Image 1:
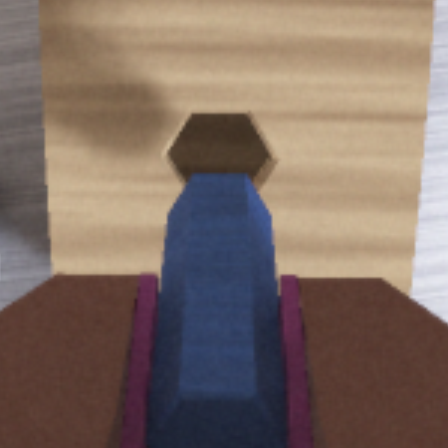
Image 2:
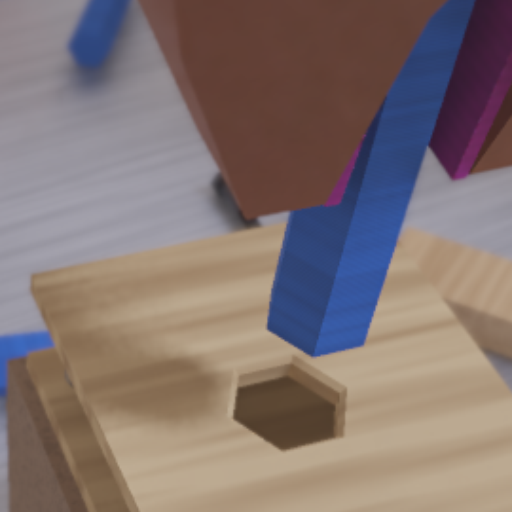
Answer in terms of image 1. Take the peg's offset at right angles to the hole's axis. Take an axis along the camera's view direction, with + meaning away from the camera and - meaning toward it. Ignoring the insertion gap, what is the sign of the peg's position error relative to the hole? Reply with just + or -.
+
